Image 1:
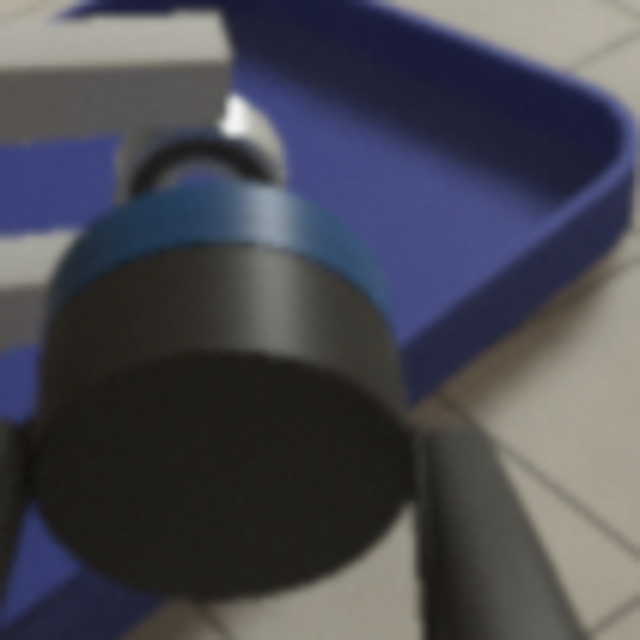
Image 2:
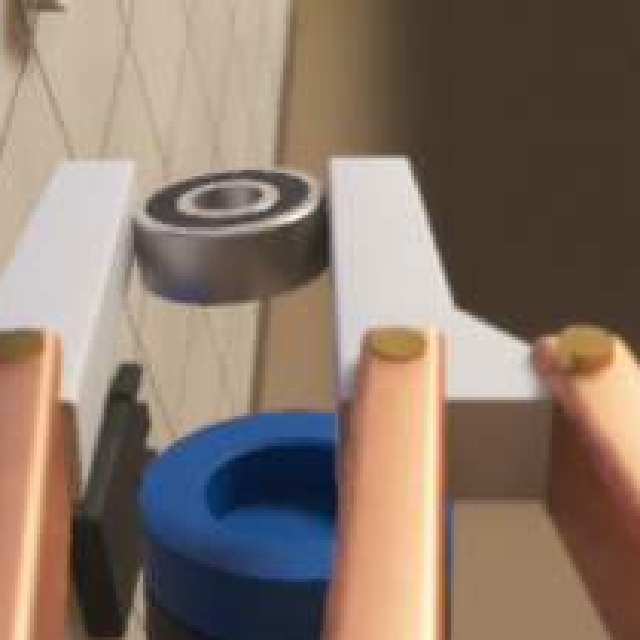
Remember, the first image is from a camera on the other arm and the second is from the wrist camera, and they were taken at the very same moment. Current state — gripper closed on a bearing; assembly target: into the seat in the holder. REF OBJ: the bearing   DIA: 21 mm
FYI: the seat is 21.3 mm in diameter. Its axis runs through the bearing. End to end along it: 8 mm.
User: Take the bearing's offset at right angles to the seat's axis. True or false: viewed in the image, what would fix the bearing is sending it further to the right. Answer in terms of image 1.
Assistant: True

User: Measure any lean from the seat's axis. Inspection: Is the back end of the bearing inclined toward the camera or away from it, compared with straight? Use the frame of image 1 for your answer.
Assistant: The back end is inclined 5° away from the camera.

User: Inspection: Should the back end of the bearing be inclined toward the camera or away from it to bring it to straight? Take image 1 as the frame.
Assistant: The back end should be inclined 5° toward the camera.

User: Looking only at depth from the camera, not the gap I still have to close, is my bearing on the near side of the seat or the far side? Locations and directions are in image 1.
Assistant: It's on the far side.
